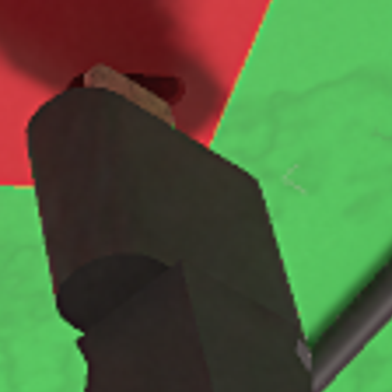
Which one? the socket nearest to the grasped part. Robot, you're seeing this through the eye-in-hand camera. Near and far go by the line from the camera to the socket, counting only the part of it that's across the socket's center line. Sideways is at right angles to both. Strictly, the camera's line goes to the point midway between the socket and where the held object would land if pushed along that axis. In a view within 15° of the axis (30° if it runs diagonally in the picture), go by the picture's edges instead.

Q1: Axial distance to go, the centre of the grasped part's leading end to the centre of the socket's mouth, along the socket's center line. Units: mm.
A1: 0.4 mm

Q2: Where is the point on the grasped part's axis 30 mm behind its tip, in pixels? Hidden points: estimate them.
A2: [179, 310]

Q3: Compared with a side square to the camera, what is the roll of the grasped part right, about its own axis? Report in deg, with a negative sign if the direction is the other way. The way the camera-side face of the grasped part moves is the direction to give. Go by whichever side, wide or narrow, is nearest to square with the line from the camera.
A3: -35

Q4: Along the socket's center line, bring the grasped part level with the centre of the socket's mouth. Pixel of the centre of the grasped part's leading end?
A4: [126, 89]

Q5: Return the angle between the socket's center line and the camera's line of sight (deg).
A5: 42 degrees

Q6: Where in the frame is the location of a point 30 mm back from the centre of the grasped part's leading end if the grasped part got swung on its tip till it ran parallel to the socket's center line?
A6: [210, 300]

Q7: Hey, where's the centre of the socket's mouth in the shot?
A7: [125, 90]

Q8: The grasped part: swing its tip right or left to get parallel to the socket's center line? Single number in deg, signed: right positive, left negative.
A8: -5

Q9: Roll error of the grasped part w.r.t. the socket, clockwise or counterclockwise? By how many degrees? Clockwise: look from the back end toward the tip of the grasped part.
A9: clockwise, 28 degrees

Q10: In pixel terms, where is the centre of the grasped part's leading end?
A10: [127, 91]
